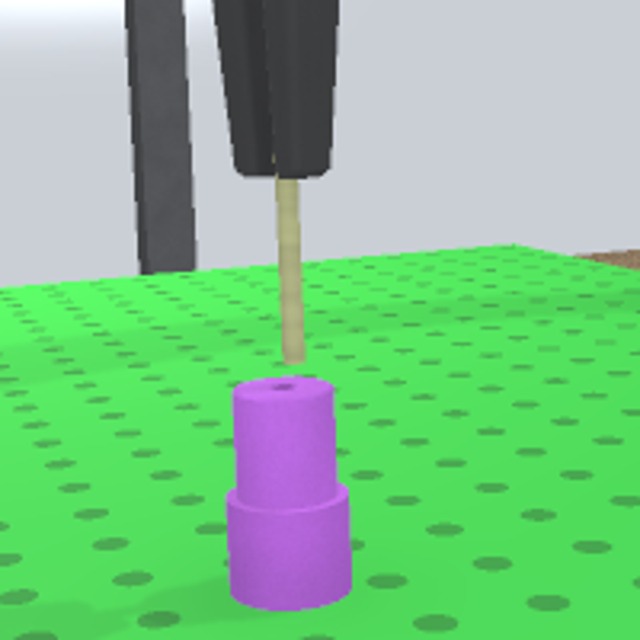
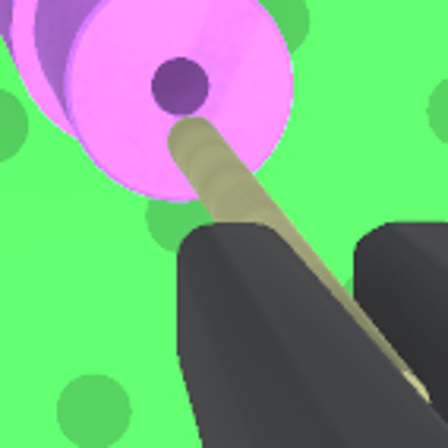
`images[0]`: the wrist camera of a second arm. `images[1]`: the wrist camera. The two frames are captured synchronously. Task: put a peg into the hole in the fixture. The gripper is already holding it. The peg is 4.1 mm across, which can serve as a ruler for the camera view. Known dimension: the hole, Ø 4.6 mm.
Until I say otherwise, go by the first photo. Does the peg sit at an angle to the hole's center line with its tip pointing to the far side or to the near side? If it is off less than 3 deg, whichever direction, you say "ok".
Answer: ok
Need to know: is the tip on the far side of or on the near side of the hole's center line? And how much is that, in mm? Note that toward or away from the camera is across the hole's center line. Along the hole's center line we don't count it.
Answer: far side, 2.3 mm
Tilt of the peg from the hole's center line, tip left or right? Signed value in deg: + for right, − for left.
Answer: 0.0
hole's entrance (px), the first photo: (282, 387)
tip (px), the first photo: (294, 362)
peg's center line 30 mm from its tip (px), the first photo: (287, 195)
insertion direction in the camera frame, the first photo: [0.04, 0.99, 0.13]
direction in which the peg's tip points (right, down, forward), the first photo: [0.04, 0.99, 0.13]
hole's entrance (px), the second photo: (180, 86)
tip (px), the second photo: (193, 142)
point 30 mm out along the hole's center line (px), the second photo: (282, 214)
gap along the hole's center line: 4.0 mm
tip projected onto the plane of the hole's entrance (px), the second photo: (182, 127)
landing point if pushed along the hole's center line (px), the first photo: (295, 383)
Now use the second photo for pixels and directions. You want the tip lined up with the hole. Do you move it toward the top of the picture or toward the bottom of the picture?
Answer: up
